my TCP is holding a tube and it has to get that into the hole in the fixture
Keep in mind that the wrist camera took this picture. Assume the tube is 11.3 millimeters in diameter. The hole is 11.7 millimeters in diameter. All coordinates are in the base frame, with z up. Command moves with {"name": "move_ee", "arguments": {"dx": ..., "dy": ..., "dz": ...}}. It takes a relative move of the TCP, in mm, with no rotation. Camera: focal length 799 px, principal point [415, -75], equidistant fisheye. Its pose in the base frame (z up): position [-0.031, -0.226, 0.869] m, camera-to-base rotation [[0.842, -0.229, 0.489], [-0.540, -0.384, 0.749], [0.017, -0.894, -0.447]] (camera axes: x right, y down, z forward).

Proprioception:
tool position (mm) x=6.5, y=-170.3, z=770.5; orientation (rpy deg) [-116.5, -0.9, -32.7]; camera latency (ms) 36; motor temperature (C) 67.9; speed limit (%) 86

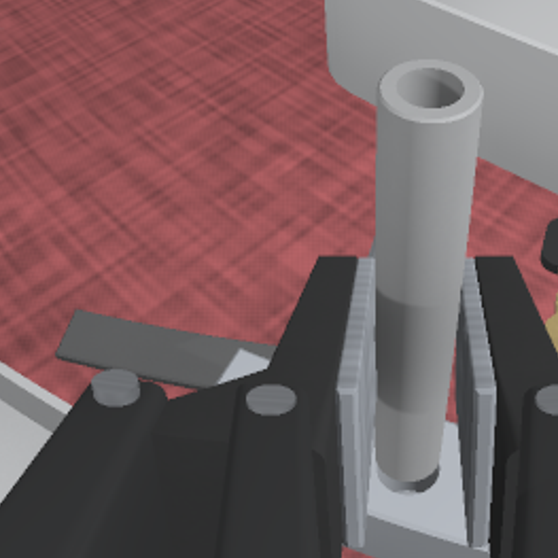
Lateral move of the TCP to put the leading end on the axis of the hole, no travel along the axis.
{"name": "move_ee", "arguments": {"dx": 1.2, "dy": 1.5, "dz": 0.0}}

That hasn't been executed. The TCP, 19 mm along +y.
{"name": "move_ee", "arguments": {"dx": 0.0, "dy": 19.0, "dz": 0.0}}
